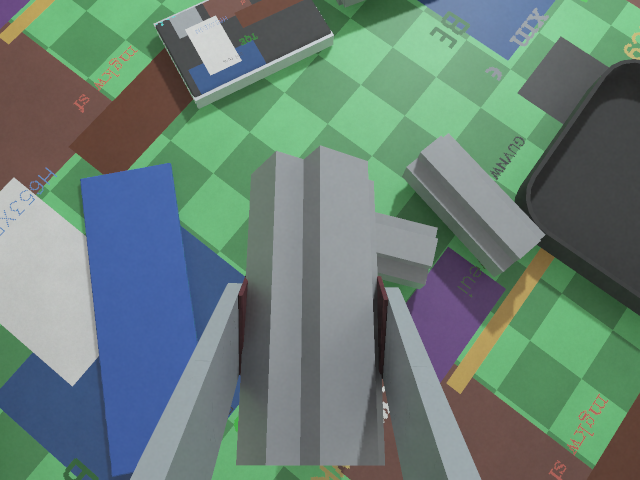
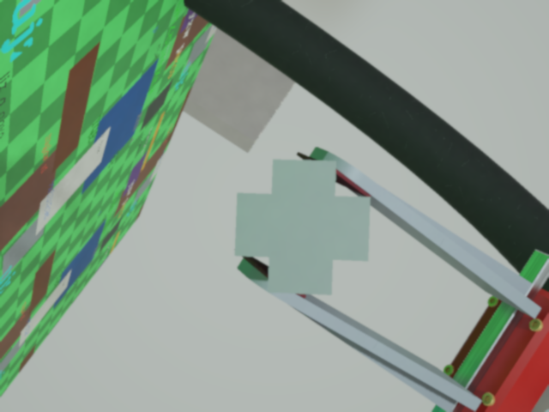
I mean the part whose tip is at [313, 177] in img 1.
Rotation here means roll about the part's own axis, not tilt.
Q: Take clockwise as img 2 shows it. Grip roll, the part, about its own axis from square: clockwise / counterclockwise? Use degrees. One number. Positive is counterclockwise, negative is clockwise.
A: 31

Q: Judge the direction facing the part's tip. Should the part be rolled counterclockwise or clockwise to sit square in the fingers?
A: clockwise

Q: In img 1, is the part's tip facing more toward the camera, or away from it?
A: away
